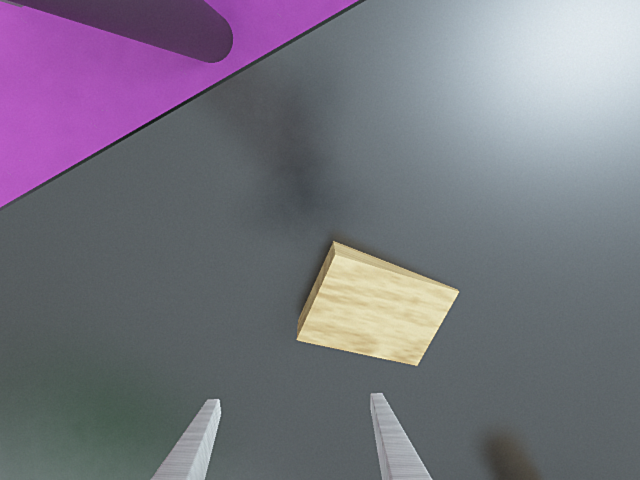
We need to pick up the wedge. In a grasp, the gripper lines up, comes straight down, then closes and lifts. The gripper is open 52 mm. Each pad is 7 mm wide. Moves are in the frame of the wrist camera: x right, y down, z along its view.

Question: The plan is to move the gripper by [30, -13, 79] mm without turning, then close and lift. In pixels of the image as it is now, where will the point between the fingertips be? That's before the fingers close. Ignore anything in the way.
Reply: [361, 321]

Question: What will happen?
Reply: The fingers miss it, and close on air.

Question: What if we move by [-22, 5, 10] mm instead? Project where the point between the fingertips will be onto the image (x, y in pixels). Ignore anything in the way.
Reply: [236, 405]

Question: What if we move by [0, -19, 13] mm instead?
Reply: [297, 340]

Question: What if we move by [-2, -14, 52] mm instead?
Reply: [296, 330]

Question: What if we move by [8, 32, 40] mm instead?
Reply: [319, 440]
